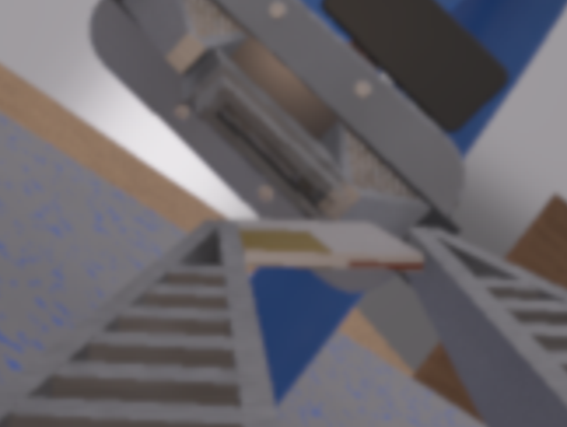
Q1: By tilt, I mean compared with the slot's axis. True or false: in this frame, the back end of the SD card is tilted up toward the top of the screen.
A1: True

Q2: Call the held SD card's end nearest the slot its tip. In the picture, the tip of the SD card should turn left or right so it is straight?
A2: right

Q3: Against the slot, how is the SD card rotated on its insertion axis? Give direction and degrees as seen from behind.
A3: Anticlockwise 41°

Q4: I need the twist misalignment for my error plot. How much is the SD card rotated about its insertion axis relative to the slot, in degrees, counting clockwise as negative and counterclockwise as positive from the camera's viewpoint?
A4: 41°

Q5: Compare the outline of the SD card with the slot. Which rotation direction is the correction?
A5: Clockwise

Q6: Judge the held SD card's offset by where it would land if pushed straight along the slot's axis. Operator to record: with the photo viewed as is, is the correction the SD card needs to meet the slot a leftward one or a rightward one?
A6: Leftward

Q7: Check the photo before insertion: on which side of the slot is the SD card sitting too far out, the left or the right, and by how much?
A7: The right, 3 mm

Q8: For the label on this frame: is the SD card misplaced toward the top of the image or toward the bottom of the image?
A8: Bottom
